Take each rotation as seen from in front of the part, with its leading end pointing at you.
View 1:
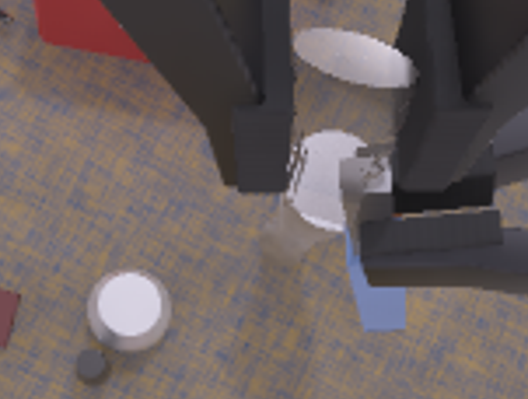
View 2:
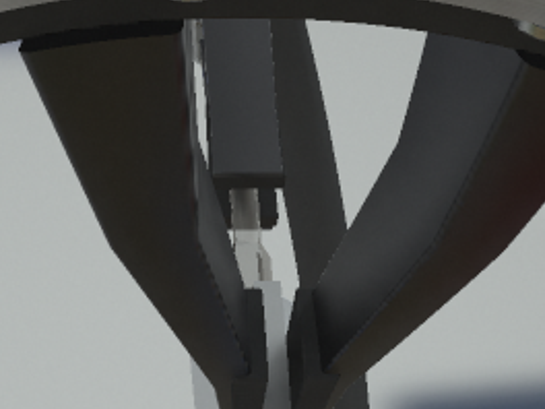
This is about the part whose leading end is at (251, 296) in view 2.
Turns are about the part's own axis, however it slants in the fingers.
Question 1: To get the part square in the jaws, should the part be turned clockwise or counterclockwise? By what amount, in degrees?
clockwise, 19.5°
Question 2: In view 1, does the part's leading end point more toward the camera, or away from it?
away
